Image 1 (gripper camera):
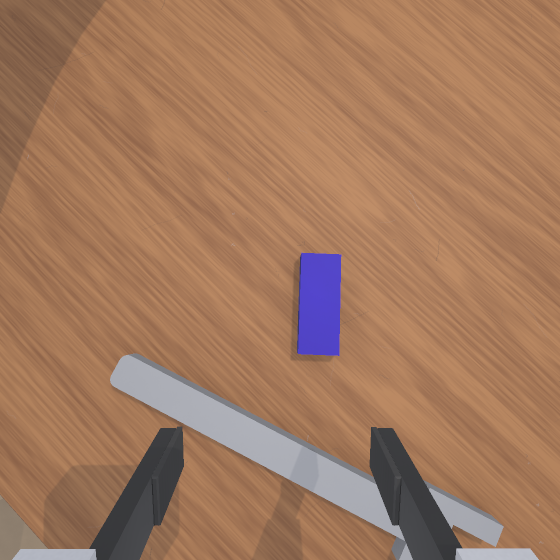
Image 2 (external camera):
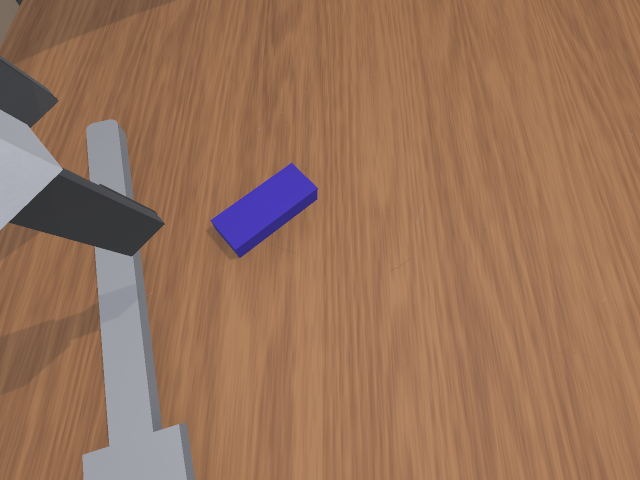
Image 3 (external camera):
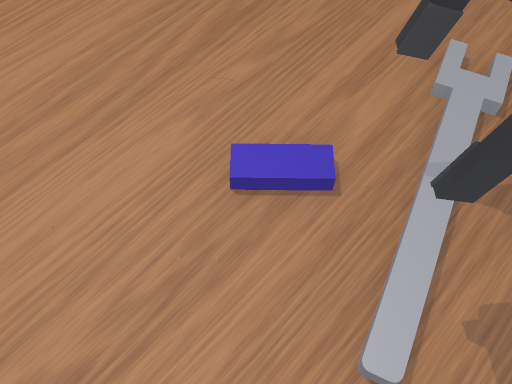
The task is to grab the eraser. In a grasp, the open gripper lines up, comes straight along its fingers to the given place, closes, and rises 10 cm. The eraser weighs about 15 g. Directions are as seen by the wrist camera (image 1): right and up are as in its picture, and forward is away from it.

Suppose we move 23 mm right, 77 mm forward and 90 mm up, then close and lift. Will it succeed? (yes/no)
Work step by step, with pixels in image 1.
Open fingertips: (258, 233) and (376, 234)
Their height above the table: 14 mm
Way in: clear.
Between the pads: nothing. They close 3 mm to the side of it.
Answer: no

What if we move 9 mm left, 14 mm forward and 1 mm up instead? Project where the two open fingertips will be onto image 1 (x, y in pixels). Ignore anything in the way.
(170, 427) and (339, 427)
